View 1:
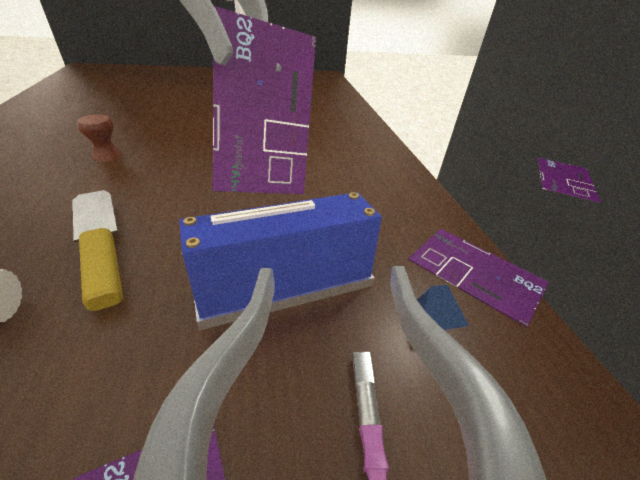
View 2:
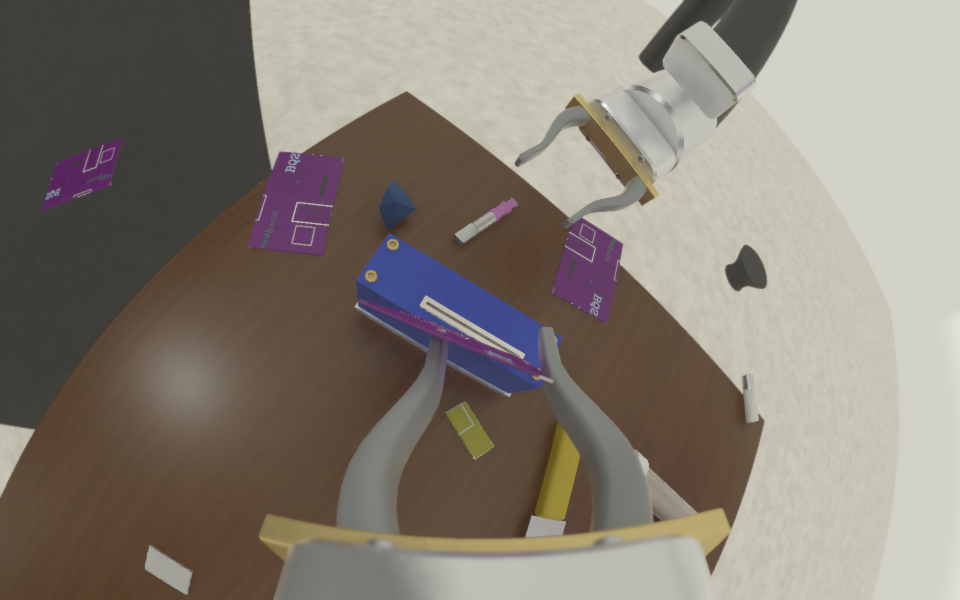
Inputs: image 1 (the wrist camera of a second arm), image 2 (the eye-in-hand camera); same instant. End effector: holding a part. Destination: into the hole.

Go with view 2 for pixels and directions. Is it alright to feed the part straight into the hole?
Not yet. Tilt the part's tail end 18° right and 12° up in the image, pivoting on its tip. Turn it 7° clockwise, as seen from its tail end. Shift the part 3.2 mm right and 6.1 mm up in the image. Then push it straight in.
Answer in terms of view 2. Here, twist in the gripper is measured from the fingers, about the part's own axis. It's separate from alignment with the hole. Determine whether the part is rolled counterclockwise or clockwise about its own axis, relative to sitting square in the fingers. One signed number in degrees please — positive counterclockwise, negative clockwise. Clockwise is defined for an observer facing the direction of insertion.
-23
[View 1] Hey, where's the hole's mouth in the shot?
(265, 210)
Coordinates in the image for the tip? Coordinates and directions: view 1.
(261, 192)
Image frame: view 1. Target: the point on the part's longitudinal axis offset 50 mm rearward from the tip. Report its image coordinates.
(265, 98)
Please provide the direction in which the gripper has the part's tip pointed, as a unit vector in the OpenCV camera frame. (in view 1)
[-0.09, 0.96, 0.25]
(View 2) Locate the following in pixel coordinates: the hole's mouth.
(473, 330)
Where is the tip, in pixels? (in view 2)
(471, 339)
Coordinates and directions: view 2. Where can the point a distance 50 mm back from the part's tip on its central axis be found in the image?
(463, 340)
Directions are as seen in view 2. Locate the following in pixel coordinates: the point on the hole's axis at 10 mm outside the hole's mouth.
(479, 326)
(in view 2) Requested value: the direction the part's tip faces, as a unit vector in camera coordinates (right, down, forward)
[0.03, 0.10, 0.99]
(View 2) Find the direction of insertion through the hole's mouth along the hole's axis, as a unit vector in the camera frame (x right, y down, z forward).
[-0.28, 0.29, 0.91]
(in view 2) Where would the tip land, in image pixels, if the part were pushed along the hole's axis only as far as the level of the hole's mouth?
(467, 342)
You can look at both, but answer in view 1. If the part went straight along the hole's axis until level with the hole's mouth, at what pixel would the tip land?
(262, 204)
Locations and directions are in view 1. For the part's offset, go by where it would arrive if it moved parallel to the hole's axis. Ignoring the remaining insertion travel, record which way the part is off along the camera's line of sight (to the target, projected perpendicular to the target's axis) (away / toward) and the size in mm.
Away, 6.8 mm
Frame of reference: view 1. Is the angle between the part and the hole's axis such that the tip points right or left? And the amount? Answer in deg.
Left, 7°
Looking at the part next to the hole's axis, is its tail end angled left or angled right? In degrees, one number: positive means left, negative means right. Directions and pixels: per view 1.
-7
